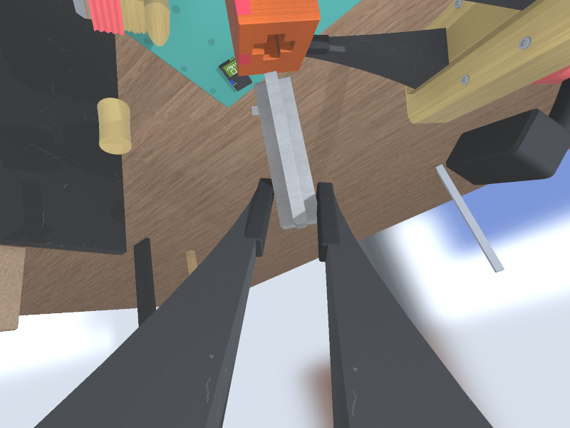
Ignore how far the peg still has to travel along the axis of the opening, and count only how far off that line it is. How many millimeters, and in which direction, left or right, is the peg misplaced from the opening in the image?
3 mm, left
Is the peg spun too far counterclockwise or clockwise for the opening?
Counterclockwise
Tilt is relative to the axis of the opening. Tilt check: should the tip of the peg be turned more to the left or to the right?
right
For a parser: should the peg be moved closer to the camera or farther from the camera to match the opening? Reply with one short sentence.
It should be moved farther from the camera.
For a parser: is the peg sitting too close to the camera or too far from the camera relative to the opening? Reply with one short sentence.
It is too close to the camera.
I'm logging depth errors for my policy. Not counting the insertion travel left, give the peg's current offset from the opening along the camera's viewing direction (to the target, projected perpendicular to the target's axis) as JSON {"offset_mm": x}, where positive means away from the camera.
{"offset_mm": -2}
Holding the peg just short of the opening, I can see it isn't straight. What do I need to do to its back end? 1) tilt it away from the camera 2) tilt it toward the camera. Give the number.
1
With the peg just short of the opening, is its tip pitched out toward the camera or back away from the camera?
Back away from the camera
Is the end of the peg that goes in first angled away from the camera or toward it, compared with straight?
away
